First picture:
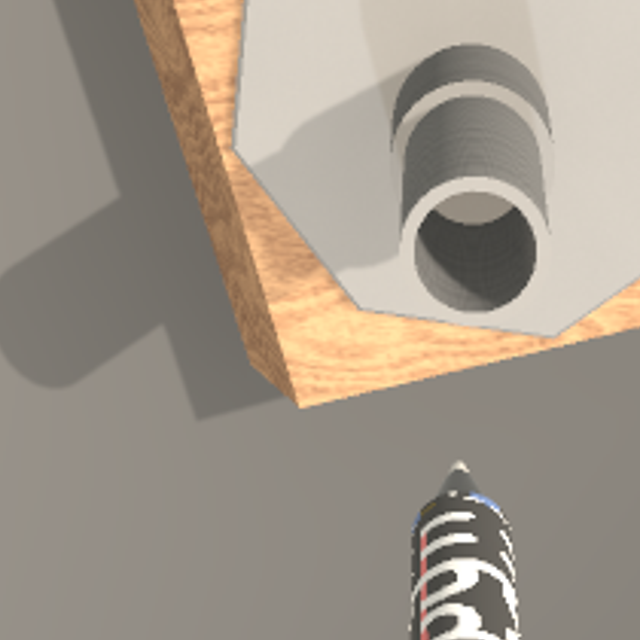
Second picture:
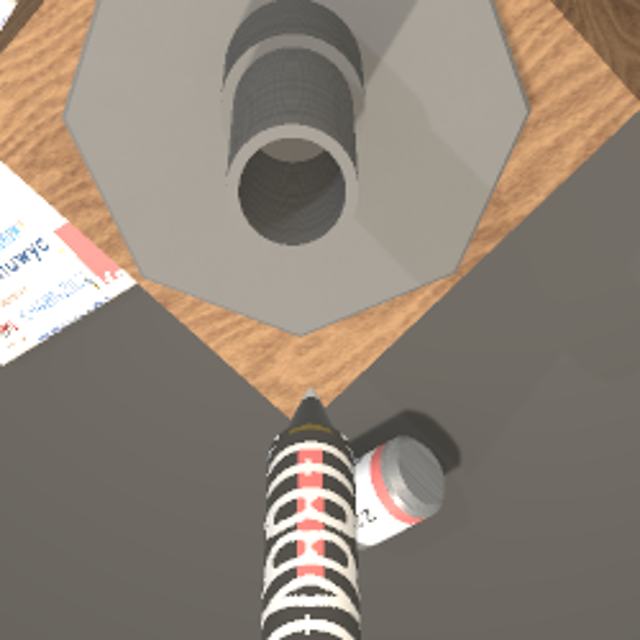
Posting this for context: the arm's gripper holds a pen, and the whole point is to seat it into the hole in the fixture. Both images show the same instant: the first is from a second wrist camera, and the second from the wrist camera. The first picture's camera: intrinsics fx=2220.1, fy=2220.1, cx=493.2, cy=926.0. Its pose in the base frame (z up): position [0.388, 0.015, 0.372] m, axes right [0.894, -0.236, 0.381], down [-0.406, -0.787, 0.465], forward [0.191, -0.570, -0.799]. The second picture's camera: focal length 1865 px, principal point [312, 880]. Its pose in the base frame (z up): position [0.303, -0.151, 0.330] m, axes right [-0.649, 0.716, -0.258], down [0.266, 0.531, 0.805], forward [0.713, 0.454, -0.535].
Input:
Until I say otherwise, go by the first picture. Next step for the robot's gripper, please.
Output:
Shift the pen 2.5 mm right. Then push it straight in.

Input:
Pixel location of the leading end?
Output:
[458, 465]

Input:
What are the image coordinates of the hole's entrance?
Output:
[475, 253]

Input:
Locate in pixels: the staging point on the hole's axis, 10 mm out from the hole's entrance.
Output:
[476, 279]

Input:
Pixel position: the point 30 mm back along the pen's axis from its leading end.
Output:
[463, 594]

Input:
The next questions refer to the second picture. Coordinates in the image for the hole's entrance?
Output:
[292, 192]

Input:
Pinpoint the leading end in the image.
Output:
[311, 391]

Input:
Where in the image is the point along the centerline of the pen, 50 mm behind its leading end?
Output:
[310, 616]

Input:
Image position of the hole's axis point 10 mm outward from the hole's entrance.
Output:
[292, 217]

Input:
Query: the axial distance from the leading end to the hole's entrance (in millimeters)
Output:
68.7 mm

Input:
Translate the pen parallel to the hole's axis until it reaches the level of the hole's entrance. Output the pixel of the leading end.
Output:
[309, 187]

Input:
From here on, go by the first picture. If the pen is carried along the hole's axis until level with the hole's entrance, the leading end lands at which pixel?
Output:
[455, 248]

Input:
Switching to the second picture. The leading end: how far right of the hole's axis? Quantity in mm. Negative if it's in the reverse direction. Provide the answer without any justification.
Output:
2.5

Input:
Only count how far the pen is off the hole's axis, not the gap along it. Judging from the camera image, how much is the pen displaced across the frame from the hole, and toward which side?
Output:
2.5 mm toward the right
